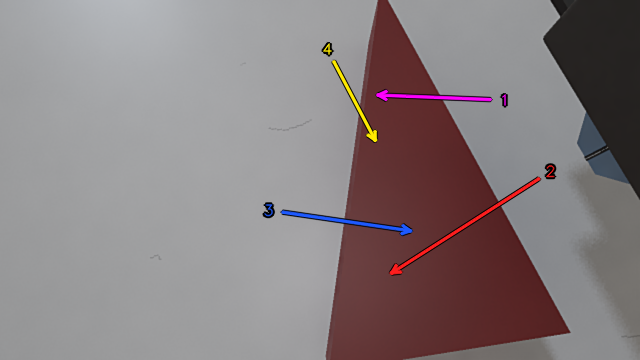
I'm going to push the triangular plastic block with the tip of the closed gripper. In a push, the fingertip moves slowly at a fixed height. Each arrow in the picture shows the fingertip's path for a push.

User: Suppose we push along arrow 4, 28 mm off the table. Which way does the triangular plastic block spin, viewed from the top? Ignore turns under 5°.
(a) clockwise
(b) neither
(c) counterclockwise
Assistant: a

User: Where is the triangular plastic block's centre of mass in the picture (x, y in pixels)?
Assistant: (413, 226)
